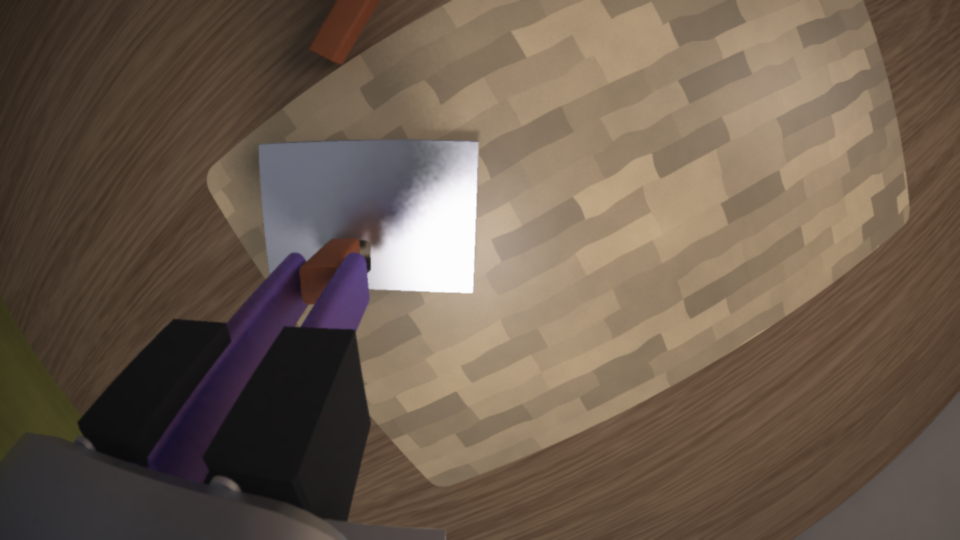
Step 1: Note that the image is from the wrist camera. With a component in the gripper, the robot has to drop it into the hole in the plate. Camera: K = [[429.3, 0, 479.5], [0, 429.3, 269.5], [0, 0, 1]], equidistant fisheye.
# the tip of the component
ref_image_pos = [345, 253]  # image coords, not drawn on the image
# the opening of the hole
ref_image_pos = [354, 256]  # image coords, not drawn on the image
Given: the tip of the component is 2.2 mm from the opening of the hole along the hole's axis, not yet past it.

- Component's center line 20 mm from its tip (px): [335, 265]
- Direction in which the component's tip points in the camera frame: [-0.10, -0.28, 0.96]
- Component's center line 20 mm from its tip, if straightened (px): [331, 268]
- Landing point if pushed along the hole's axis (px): [346, 252]

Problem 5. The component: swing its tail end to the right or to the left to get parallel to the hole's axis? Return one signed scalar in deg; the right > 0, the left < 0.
-4.6

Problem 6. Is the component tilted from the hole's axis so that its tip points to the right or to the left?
Left

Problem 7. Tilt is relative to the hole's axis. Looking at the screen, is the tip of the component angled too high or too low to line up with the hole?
Too low

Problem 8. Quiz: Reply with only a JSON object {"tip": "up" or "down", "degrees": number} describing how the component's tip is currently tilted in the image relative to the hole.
{"tip": "down", "degrees": 3.6}

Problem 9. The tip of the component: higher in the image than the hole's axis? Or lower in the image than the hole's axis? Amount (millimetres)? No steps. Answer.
2.1 mm higher

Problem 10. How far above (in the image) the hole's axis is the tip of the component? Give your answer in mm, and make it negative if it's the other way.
2.1

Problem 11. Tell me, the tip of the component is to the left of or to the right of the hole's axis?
Left
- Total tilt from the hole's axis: 5.8 deg
